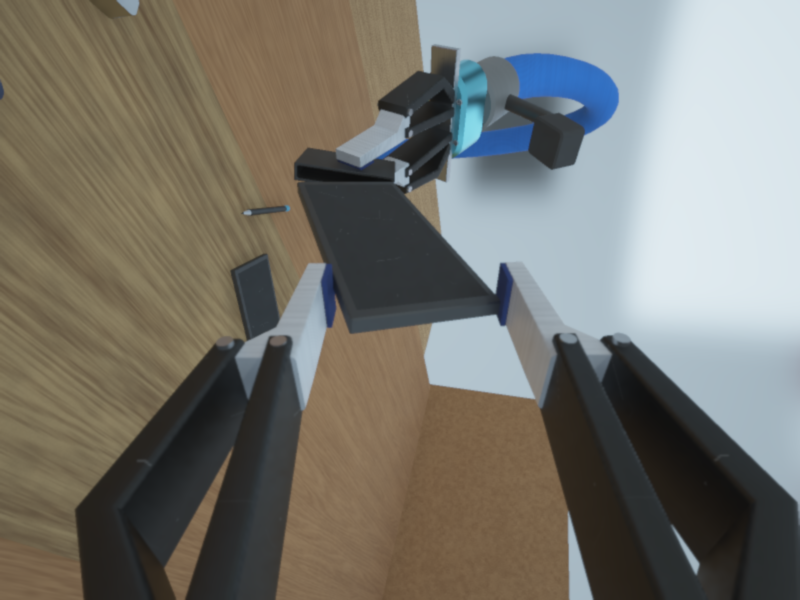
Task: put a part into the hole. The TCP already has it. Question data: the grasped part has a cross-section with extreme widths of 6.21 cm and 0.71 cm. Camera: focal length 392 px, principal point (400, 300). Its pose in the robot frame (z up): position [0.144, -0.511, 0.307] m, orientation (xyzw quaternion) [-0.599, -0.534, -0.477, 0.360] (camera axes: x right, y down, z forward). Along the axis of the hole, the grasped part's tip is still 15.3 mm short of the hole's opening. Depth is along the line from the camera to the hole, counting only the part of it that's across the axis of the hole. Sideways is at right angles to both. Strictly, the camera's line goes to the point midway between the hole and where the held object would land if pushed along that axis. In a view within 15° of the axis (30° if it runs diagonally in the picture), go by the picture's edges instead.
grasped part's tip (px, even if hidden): (347, 187)
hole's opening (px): (344, 179)
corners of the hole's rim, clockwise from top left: (296, 165), (392, 180), (390, 192), (296, 177)
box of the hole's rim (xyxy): [296, 165, 392, 192]
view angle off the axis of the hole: 17 deg
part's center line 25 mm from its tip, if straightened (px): (342, 200)

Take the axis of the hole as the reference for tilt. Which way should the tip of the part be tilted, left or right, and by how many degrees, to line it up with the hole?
Right, 19 degrees

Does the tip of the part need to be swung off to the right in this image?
Yes.

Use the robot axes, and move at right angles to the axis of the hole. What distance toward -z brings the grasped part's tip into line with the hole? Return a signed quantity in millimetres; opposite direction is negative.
3

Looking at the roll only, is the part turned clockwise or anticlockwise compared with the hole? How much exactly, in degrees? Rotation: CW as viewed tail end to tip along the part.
anticlockwise, 3 deg

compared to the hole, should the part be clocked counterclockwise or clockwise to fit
clockwise

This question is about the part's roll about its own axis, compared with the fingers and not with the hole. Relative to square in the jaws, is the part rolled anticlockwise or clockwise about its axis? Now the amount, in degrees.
clockwise, 8 deg

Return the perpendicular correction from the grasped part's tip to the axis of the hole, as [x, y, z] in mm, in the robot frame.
[-0.5, -1.3, -3.2]

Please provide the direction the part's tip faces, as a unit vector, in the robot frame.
[-0.42, 0.70, -0.58]
